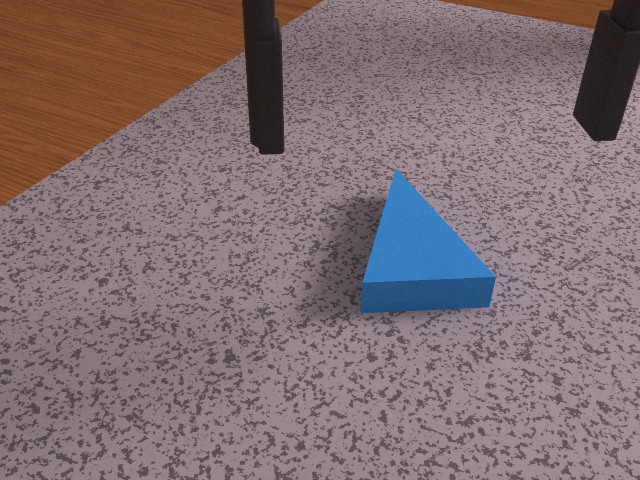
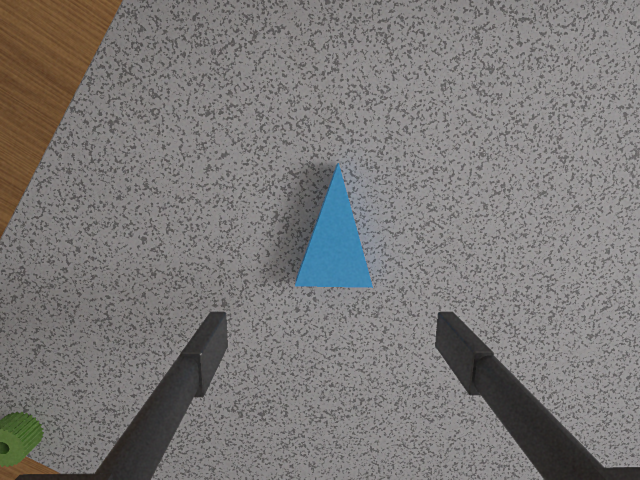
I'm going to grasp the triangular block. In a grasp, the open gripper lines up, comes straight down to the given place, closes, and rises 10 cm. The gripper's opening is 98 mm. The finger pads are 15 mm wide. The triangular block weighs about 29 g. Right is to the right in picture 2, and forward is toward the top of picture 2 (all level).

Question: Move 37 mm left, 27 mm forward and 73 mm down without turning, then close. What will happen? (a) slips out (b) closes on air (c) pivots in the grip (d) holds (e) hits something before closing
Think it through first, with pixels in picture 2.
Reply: Open fingertips: (196, 240) and (344, 241)
Their height above the table: 5 mm
Way in: a finger hits the triangular block at (347, 231).
Answer: e

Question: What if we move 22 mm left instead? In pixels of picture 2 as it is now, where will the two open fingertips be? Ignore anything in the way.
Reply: (180, 330) and (389, 329)

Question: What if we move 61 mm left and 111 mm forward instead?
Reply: (56, 71) and (304, 76)

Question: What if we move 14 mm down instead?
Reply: (234, 316) and (425, 316)

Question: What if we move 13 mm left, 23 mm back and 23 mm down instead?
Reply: (216, 349) and (395, 349)
